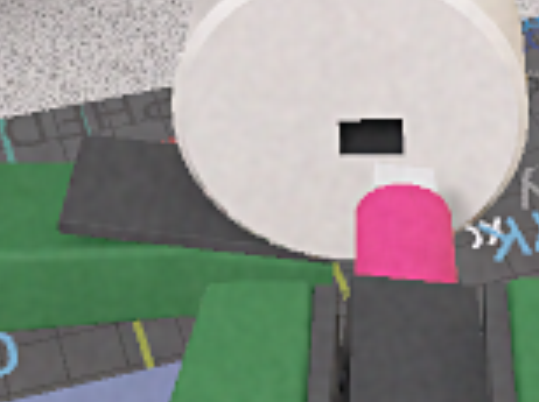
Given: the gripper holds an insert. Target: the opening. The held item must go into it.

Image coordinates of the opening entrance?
[371, 137]
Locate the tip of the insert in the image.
[401, 181]
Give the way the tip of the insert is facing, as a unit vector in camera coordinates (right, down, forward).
[-0.01, -0.63, 0.78]
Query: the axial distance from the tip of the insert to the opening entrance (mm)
8 mm
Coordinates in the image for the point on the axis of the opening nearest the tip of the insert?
[368, 181]
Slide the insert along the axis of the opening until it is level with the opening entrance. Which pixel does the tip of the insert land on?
[402, 137]
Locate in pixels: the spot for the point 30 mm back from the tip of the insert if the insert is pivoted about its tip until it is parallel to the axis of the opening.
[396, 379]
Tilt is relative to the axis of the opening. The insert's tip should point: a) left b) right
b
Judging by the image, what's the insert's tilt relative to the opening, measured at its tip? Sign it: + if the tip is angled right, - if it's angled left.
-2°
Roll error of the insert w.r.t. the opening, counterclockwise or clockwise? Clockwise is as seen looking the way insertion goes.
clockwise
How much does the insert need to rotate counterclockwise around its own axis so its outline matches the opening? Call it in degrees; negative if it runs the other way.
+9
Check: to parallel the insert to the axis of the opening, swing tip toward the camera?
yes
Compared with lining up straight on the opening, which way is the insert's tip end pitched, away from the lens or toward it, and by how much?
Away from the lens, 3°
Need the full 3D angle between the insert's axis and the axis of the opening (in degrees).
4°
